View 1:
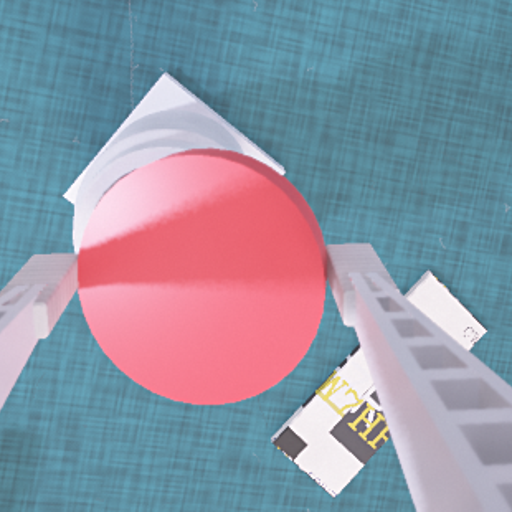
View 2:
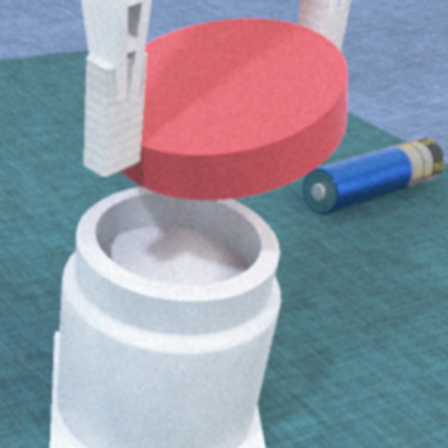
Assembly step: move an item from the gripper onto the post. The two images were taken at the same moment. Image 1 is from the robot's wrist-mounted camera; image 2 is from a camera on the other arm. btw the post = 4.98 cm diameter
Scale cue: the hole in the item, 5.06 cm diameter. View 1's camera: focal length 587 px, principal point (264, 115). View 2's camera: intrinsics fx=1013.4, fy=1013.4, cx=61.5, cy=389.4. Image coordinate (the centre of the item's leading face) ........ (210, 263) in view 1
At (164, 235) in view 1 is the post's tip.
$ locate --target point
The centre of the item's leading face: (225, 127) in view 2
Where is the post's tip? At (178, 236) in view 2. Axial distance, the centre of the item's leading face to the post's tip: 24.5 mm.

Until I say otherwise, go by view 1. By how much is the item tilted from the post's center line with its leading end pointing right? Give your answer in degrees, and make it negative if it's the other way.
14.3
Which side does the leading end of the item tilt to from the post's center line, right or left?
Right
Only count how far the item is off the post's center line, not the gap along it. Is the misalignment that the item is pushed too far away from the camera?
No
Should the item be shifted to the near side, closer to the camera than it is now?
No
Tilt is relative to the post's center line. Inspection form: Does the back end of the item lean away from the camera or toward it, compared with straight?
The back end leans 2.5° toward the camera.
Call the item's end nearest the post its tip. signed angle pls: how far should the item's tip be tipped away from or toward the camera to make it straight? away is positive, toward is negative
-2.5°
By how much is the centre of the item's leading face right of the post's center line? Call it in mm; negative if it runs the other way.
12.6
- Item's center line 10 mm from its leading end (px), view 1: (199, 277)
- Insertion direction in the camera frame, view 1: [-0.09, -0.14, 0.99]
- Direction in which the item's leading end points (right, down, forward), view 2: [0.19, 0.66, 0.72]
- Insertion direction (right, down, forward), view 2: [-0.04, 0.74, 0.67]
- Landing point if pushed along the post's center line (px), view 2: (210, 216)
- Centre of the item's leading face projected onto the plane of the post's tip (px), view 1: (210, 228)
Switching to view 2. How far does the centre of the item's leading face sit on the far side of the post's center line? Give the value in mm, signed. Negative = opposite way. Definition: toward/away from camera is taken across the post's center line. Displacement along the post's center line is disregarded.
10.8
